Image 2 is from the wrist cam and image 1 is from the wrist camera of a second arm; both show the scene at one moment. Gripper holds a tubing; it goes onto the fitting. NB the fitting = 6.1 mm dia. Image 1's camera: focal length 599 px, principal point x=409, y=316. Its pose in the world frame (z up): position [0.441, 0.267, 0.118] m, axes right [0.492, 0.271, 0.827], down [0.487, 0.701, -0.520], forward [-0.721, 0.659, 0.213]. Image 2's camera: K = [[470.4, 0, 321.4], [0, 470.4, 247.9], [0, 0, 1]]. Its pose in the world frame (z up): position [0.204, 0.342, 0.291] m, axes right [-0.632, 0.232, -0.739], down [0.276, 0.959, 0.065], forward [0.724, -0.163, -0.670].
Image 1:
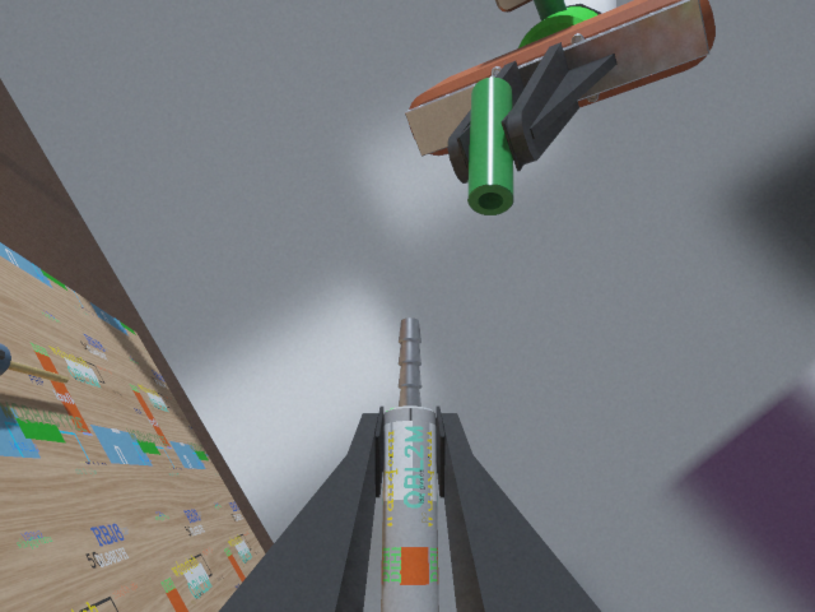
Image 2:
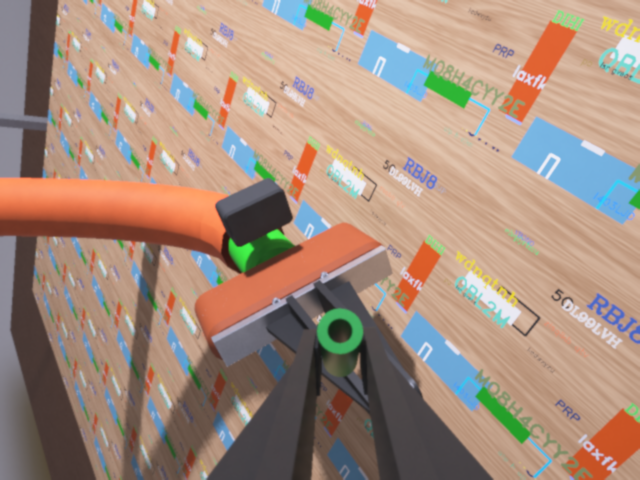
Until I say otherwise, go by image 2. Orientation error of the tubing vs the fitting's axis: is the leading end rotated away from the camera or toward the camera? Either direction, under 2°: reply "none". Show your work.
If it were straight, the tubing would be seen about 20° from end-on
It's seen about 10° from end-on
Its back end leans 20 - 10 = 10° toward the camera, so its leading end points away from the camera
So: away
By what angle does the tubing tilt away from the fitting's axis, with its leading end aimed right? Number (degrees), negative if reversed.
-3
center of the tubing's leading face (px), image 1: x=490, y=201
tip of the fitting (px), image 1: x=409, y=321
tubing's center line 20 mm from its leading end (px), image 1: x=491, y=146
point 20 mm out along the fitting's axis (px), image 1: x=409, y=253
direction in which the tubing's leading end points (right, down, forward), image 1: [-0.08, 0.85, -0.52]
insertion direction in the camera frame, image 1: [0.00, 0.92, -0.38]
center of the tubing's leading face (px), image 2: x=340, y=359
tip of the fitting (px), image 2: x=407, y=388
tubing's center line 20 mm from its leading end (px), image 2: x=340, y=347
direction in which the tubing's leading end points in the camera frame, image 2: [0.04, 0.39, 0.92]
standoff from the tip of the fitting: 27.1 mm
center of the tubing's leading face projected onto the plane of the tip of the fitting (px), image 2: x=341, y=383
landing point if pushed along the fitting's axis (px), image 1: x=496, y=297
